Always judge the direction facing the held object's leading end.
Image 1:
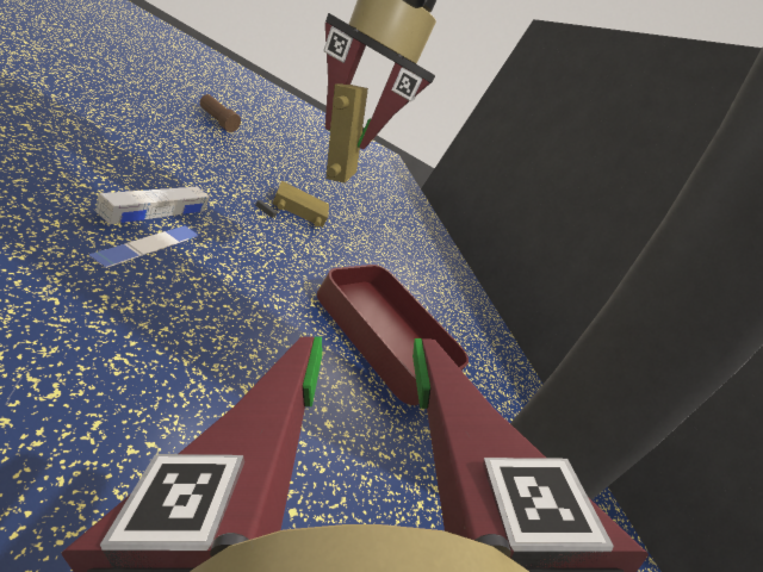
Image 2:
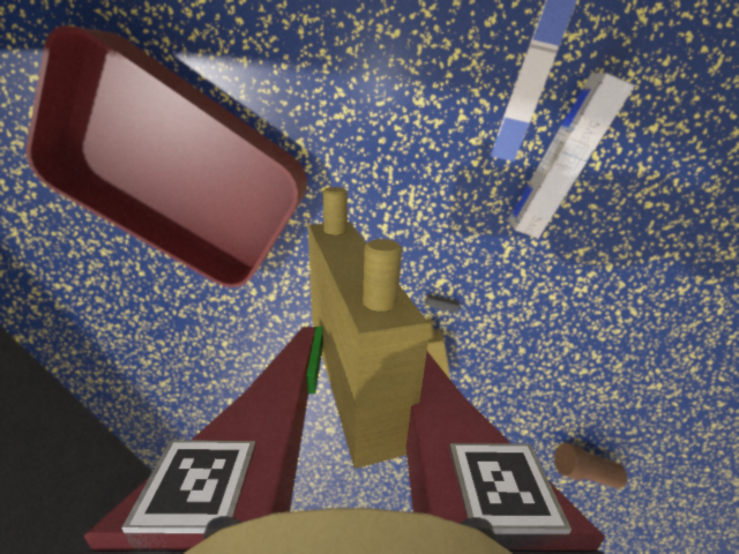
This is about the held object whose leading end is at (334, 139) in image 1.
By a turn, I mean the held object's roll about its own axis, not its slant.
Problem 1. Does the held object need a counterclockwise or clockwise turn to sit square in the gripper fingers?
Clockwise
